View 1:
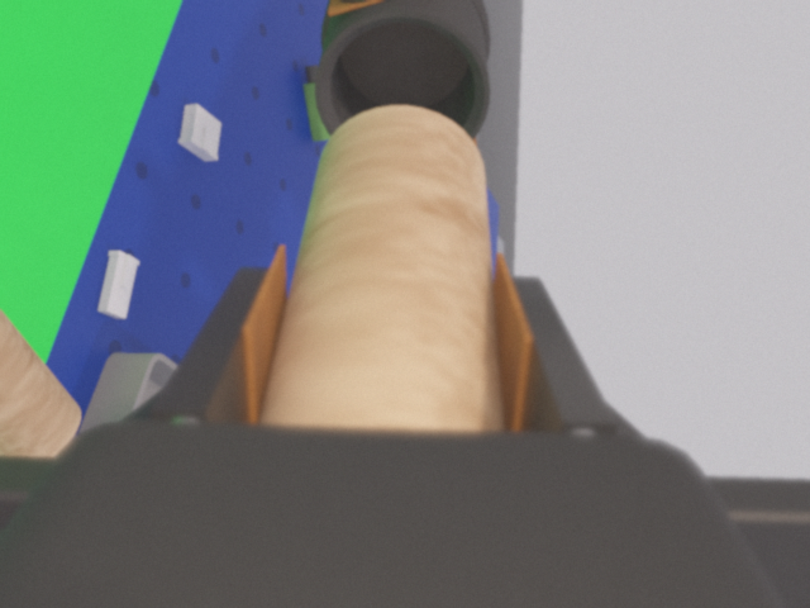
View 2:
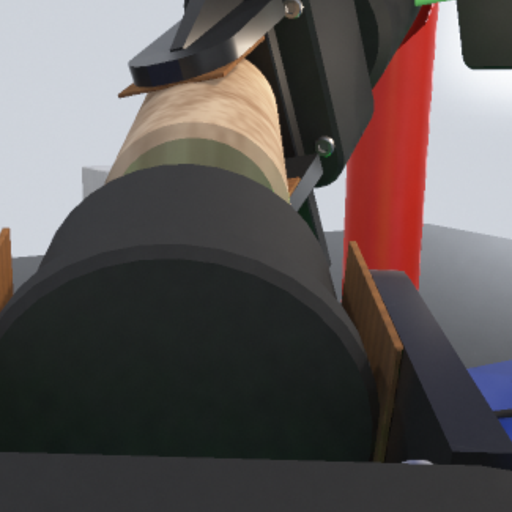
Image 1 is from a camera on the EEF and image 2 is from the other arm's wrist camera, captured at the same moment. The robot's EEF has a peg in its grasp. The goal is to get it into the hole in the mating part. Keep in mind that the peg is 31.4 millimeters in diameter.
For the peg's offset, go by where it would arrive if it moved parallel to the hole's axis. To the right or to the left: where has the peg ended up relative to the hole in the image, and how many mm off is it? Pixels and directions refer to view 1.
To the right, 1 mm
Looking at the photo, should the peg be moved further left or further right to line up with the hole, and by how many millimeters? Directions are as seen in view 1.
Further left, 1 mm
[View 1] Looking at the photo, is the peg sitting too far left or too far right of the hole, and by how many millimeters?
Too far right, 1 mm
